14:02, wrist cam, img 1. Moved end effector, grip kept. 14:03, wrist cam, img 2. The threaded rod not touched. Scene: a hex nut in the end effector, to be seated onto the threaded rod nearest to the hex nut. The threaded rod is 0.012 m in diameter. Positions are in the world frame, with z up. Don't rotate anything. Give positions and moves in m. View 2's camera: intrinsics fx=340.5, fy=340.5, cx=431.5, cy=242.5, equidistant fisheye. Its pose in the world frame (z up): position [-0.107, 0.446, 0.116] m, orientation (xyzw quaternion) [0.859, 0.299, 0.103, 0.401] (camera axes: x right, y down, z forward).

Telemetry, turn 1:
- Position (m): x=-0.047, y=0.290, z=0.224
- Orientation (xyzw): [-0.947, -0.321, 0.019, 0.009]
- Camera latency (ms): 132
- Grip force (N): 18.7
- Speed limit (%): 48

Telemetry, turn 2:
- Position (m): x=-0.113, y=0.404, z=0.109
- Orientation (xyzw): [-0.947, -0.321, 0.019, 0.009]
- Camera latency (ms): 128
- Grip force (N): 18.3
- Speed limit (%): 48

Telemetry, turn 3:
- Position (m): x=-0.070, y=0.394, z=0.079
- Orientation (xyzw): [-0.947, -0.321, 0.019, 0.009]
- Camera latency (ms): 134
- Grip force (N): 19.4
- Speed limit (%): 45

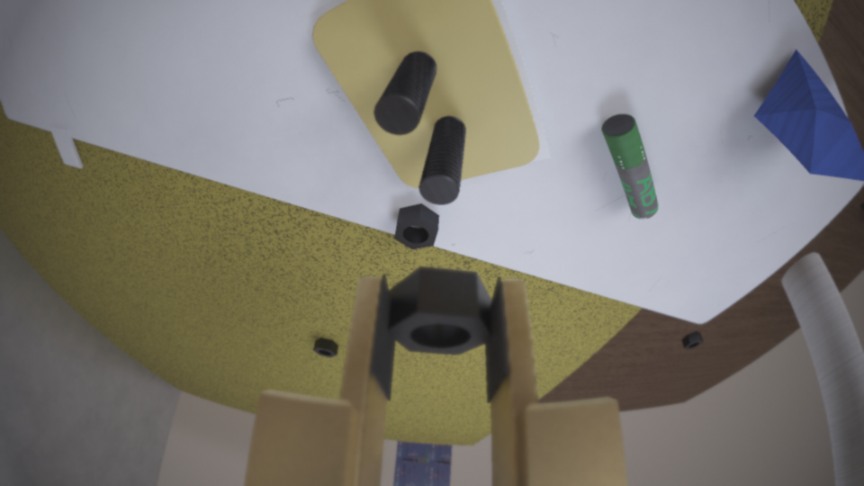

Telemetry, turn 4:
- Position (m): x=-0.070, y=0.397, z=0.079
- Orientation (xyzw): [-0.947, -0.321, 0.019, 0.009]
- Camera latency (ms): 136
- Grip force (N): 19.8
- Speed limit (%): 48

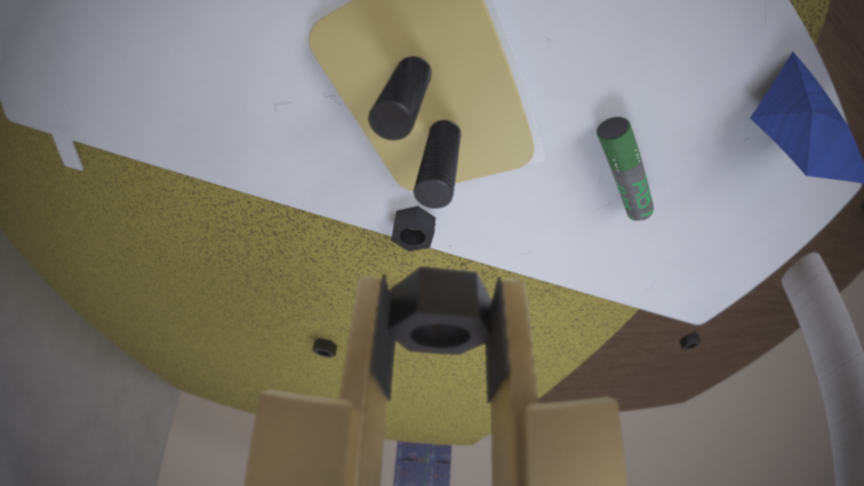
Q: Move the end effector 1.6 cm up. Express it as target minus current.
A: x=0.000, y=0.000, z=0.016
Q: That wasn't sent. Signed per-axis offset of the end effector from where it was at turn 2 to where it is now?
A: x=0.043, y=-0.007, z=-0.030
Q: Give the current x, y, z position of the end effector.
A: x=-0.070, y=0.397, z=0.079
